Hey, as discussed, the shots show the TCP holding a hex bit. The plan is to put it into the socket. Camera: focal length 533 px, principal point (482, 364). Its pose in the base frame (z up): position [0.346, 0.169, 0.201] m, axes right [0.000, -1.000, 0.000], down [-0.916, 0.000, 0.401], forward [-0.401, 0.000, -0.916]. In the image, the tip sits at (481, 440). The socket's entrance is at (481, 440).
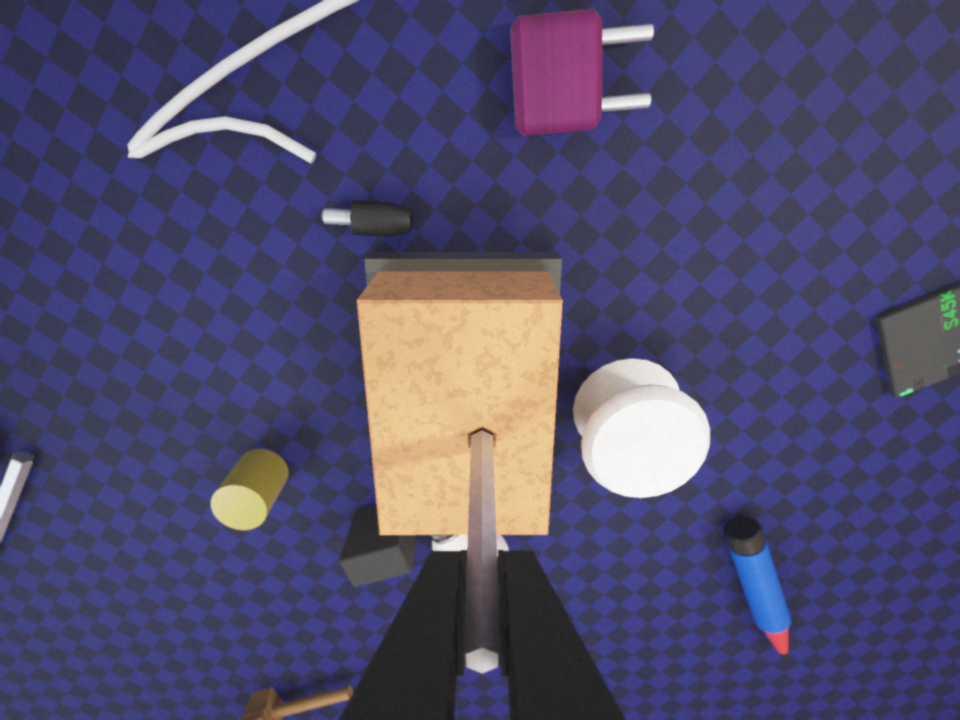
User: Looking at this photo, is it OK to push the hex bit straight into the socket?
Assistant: Yes. It's lined up and straight, so slide it straight in.
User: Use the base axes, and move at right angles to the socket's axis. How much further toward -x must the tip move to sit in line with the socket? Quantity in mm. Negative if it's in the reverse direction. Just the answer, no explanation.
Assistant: 0
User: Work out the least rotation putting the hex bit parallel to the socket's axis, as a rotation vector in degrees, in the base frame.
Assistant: [0, 0, 0]
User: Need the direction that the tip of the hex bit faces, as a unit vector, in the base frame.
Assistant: [0.00, 0.00, -1.00]
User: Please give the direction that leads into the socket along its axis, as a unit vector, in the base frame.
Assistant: [0.00, 0.00, -1.00]
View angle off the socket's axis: 32°
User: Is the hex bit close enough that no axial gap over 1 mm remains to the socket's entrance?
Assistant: Yes
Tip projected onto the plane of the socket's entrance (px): (481, 440)
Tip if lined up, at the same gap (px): (481, 440)
